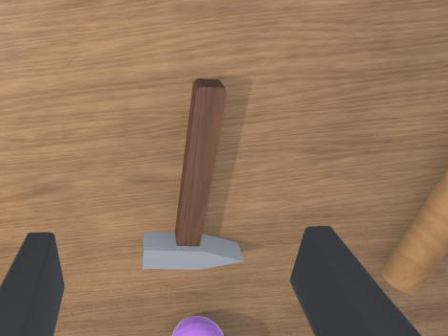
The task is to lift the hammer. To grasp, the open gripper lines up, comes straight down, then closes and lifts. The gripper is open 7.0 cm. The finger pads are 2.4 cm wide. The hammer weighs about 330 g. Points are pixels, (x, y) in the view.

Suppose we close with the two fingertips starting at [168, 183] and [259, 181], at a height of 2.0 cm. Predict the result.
The fingers miss it, and close on air.
